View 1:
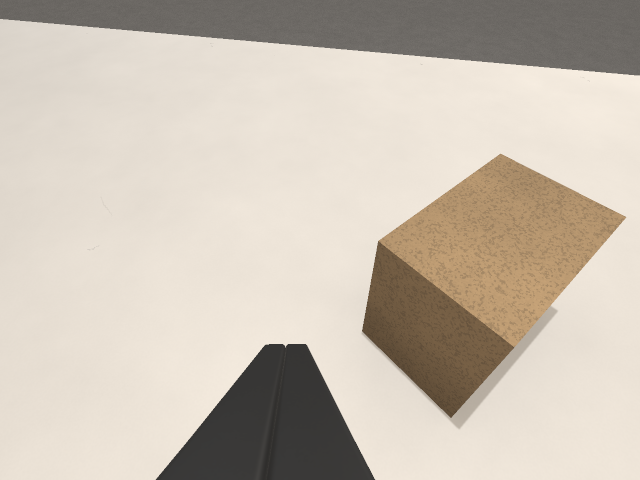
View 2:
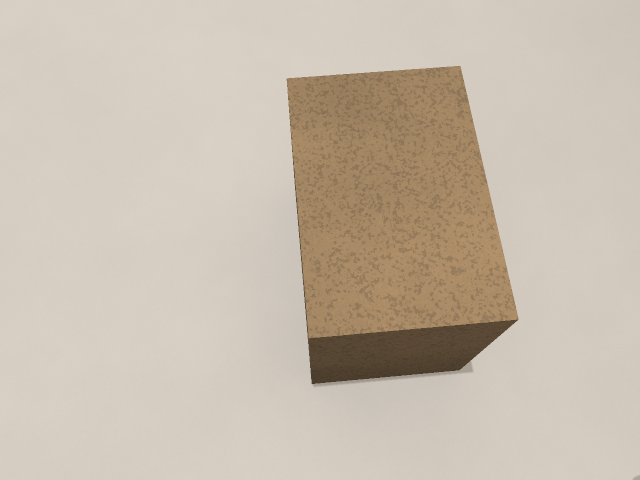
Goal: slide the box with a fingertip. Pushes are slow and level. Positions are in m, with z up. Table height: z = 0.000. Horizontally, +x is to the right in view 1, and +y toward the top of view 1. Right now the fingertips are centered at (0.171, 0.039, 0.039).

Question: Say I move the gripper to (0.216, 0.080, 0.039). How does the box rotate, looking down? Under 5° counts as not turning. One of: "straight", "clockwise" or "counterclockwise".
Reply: clockwise

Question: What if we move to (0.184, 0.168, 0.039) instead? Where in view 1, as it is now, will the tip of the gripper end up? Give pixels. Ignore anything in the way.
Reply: (324, 130)

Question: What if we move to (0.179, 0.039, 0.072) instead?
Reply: (307, 301)
